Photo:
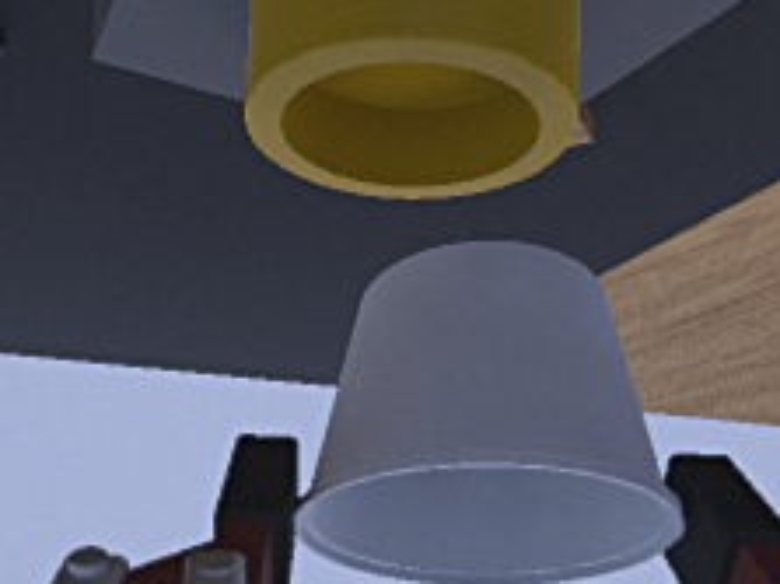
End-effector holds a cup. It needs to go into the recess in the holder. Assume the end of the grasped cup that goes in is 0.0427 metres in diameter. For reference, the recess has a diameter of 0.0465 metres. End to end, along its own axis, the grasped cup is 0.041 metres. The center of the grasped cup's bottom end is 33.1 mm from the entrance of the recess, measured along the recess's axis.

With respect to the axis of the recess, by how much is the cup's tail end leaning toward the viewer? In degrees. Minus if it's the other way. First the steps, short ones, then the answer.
If it were straight, the cup would be seen about 74° from end-on
It's seen about 58° from end-on
Its tail end leans 74 - 58 = 16° toward the viewer, so its leading end points away from the viewer
=> 16

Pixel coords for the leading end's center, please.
(481,315)

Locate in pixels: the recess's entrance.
(409,133)

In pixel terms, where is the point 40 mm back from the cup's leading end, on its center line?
(483,532)

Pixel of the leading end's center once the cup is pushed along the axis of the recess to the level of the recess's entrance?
(486,134)

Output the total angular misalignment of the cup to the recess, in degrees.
17°
